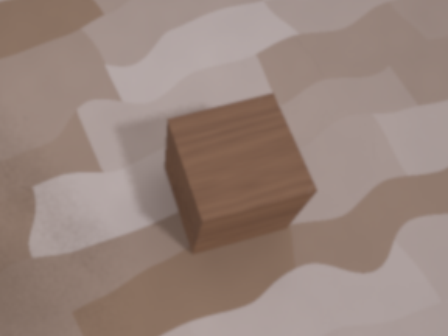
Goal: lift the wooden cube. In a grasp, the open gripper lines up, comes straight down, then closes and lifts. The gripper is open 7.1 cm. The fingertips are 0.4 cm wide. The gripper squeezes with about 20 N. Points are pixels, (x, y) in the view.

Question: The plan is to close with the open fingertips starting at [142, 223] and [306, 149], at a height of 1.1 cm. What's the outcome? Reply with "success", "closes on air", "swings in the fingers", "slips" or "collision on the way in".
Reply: success
